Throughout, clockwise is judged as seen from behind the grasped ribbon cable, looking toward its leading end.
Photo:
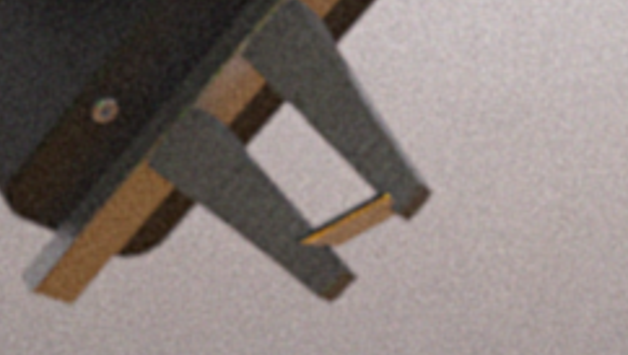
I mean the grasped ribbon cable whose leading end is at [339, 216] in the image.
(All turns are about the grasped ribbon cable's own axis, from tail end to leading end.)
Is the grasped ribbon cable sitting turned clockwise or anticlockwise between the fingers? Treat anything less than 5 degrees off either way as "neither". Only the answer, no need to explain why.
Anticlockwise
